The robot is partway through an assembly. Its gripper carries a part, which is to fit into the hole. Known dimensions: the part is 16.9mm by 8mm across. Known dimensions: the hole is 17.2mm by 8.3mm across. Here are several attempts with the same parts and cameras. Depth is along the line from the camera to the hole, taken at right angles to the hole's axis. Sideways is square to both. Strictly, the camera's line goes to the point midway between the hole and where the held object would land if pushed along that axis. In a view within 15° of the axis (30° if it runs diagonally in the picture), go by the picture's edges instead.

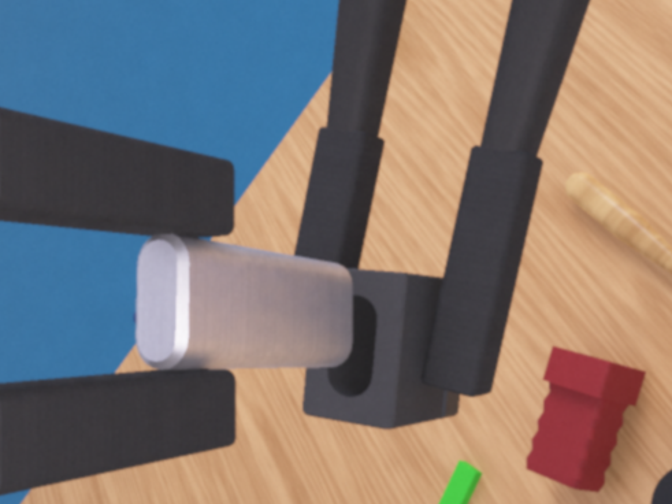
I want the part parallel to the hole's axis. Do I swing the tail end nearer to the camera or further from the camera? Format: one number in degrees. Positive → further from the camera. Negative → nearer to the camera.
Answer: 0

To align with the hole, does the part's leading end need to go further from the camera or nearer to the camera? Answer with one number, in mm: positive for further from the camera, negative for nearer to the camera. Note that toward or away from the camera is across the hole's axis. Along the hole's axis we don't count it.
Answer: 0

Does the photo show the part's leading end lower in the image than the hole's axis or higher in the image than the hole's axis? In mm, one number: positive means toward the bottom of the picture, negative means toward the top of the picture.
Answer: -5

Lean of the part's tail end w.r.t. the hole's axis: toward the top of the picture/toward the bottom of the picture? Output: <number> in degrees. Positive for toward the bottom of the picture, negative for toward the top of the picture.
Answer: -1
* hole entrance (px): (351, 345)
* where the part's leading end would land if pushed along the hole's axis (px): (349, 315)
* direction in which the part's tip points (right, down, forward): [0.59, 0.06, 0.80]

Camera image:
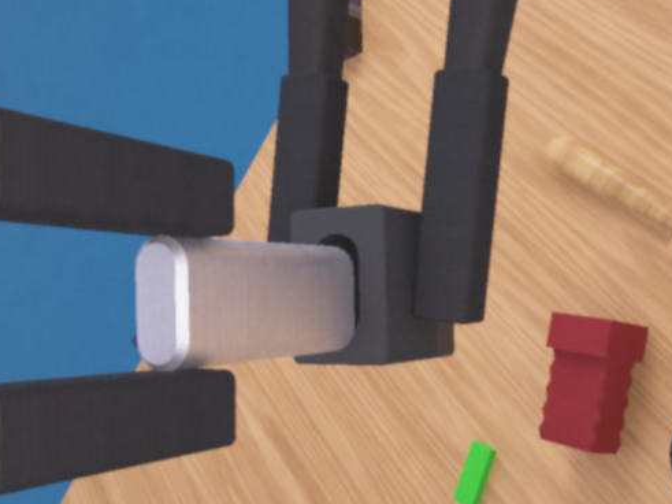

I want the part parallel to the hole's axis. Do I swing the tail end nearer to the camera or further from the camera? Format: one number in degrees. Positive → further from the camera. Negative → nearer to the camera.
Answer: 0

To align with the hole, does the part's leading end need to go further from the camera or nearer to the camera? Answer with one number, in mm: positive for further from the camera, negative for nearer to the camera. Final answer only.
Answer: 0

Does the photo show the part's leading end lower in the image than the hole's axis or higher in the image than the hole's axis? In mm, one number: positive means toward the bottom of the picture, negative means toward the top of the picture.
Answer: 2

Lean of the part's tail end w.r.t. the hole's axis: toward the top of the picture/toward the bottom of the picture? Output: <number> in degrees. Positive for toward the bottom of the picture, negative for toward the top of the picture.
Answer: 1
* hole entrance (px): (336, 286)
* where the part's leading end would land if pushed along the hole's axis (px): (336, 298)
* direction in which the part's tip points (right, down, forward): [0.60, -0.01, 0.80]

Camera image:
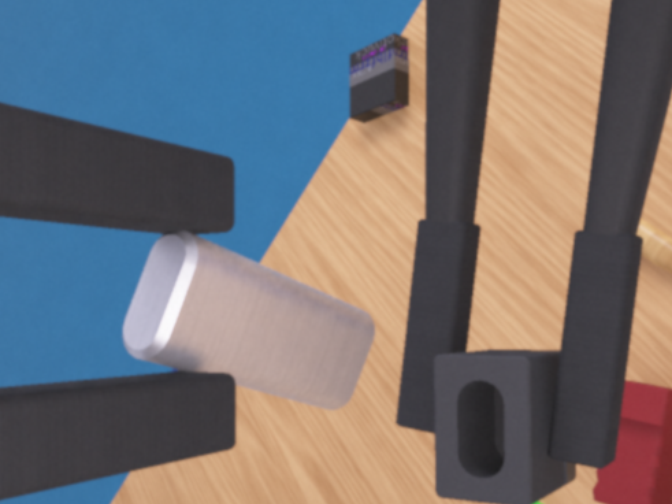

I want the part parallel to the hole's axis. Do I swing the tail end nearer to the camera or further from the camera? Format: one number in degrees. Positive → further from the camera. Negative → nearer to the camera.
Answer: -1

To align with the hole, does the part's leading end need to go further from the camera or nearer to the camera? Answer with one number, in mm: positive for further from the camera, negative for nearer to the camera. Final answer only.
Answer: -9

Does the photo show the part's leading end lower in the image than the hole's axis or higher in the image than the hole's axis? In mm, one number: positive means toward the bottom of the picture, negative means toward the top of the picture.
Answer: -15

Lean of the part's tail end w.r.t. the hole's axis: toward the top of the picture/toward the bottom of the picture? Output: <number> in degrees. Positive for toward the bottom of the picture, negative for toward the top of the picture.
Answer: -13
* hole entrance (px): (480, 429)
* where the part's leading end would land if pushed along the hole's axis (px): (413, 353)
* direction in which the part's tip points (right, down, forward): [0.64, 0.23, 0.74]

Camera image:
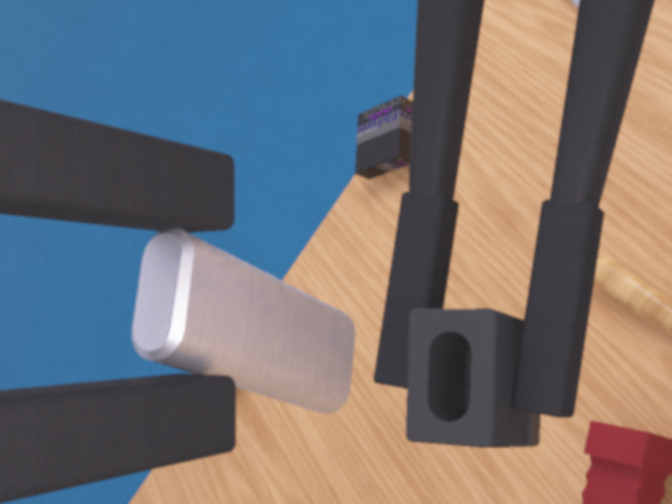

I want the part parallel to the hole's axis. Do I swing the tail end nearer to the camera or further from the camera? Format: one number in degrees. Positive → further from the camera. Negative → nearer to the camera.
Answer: -1

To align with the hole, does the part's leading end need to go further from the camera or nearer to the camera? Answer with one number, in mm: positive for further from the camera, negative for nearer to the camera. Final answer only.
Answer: -5

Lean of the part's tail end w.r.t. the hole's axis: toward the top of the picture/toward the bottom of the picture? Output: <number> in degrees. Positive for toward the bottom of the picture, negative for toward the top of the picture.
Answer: -7
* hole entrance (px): (449, 376)
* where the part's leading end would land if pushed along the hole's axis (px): (422, 375)
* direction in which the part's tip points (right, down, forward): [0.59, 0.24, 0.77]

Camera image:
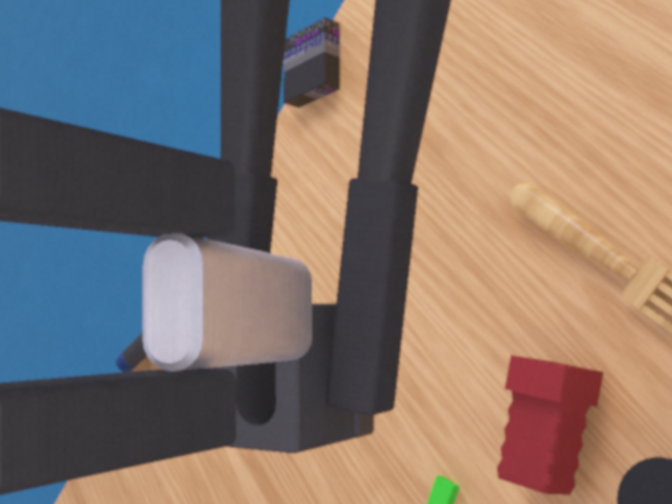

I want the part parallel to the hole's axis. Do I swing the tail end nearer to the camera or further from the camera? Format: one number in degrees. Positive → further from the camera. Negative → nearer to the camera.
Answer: 11

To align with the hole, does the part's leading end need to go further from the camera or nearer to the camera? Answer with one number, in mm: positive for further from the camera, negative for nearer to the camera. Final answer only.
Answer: 10

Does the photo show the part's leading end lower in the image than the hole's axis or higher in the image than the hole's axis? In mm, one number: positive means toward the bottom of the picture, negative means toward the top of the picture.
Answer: -11

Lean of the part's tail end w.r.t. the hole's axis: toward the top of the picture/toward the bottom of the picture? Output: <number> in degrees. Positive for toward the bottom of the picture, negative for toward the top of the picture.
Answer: 0
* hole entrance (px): (255, 376)
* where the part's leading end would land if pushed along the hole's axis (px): (303, 309)
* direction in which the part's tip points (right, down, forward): [0.43, 0.03, 0.90]

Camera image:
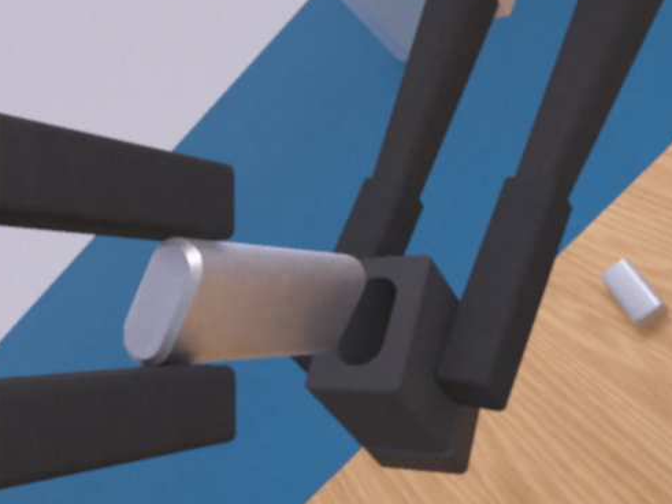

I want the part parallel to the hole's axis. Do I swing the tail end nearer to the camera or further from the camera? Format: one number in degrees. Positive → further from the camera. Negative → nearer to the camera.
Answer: 26

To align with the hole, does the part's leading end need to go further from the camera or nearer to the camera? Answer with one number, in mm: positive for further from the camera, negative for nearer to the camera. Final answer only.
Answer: -2

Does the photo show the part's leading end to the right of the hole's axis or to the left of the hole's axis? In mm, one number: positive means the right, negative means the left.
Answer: -3

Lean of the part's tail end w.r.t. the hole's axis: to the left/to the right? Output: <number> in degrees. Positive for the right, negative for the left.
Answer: -20
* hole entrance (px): (366, 320)
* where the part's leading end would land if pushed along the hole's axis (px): (349, 322)
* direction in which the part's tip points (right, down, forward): [0.60, 0.01, 0.80]

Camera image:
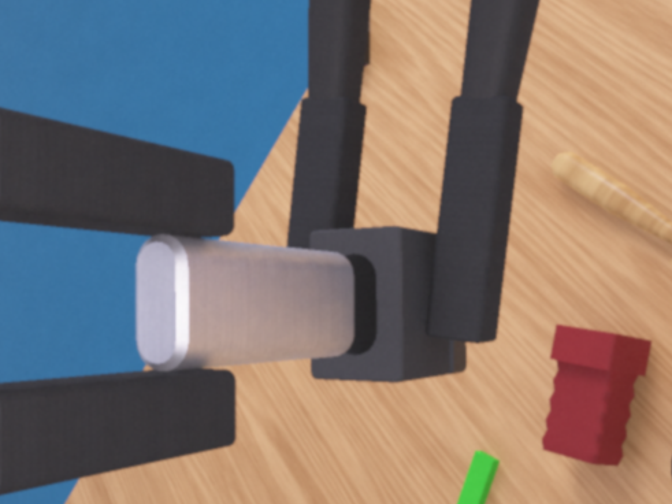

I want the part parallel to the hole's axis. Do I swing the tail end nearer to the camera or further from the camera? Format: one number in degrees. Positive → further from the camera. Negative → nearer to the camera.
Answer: 0

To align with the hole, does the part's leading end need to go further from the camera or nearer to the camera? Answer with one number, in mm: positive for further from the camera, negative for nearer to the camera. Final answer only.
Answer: 0

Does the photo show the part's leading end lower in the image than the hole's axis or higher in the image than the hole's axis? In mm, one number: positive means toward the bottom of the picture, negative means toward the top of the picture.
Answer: 0

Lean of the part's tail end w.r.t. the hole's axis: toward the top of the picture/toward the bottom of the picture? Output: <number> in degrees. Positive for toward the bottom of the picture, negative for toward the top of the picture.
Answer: 0
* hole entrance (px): (353, 304)
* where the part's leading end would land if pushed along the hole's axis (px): (353, 304)
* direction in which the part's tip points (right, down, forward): [0.60, 0.01, 0.80]

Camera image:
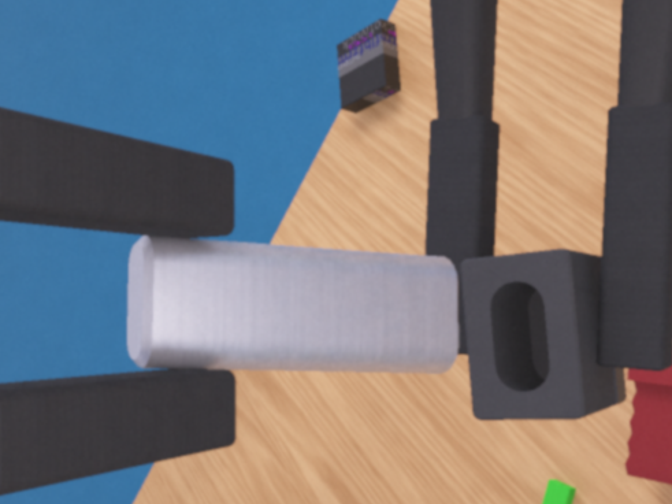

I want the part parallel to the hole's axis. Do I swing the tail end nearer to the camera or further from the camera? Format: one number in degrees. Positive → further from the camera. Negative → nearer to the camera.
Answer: -33

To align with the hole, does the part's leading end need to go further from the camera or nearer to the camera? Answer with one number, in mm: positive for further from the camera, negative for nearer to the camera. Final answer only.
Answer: -5

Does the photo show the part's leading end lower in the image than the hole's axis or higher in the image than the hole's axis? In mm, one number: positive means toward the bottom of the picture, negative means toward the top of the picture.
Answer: -4

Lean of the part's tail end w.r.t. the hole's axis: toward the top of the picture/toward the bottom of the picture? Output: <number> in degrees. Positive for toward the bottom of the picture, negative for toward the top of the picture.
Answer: -4
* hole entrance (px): (519, 336)
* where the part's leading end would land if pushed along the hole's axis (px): (483, 314)
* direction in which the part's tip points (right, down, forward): [0.94, 0.05, 0.35]
